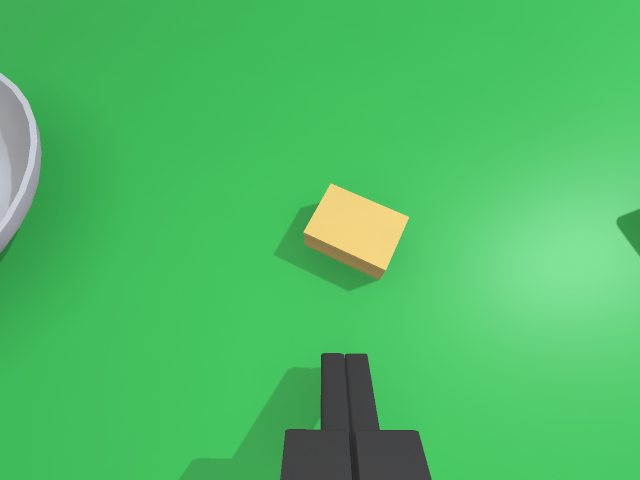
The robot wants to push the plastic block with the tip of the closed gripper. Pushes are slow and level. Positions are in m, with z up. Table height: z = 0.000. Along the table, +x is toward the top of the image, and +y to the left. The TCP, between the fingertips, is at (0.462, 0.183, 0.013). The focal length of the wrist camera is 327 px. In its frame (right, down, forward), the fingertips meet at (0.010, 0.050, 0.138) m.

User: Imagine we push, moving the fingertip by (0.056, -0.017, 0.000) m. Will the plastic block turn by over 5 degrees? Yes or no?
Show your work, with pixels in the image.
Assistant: The push goes from (343, 358) to (376, 237).
In the image, it goes mostly up.
The center of mass is at (355, 231).
The push's line passes right of the center of mass.
Pushing up, right of the center of mass, turns it counterclockwise.
Answer: Yes

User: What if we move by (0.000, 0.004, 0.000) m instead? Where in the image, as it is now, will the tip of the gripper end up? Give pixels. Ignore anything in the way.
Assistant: (334, 358)

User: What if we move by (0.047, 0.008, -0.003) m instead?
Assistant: (325, 255)

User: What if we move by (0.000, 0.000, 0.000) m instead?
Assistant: (343, 357)
